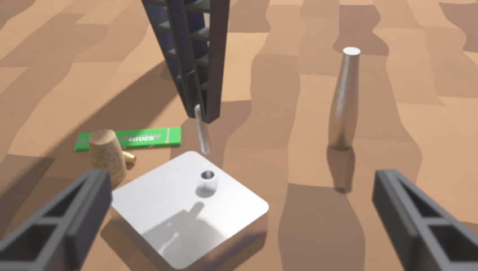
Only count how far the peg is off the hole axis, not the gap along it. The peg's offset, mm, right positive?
1 mm
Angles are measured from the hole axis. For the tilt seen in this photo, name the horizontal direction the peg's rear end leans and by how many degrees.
Left, 5°
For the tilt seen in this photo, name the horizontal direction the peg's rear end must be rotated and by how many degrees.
Right, 5°
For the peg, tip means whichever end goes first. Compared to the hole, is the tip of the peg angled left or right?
Right.
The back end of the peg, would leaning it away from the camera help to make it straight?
No
